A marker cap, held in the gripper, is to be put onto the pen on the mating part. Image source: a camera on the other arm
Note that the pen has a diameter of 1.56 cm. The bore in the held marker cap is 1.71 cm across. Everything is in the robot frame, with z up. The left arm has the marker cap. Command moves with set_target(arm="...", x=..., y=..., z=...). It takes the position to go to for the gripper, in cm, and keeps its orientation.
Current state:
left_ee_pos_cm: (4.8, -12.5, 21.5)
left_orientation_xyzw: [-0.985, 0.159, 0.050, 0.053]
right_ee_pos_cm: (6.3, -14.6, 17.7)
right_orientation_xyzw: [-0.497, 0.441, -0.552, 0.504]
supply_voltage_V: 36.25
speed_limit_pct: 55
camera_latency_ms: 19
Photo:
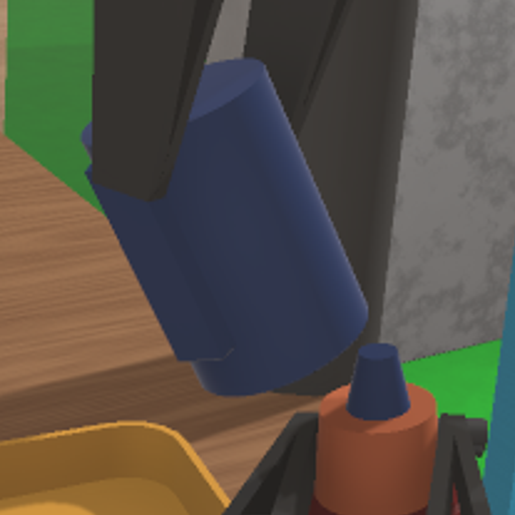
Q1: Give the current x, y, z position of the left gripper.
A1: (4.8, -12.5, 21.5)
